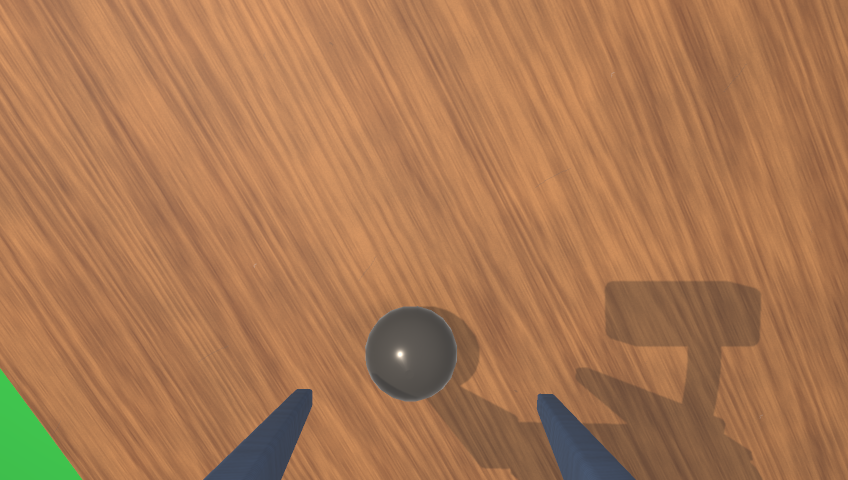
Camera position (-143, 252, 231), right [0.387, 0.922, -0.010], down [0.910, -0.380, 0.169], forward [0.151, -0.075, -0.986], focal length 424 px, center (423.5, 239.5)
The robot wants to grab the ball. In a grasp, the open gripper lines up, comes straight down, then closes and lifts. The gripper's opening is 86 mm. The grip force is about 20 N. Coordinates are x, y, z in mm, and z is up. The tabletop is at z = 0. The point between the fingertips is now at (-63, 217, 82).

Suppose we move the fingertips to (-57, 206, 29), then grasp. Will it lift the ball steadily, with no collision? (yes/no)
yes
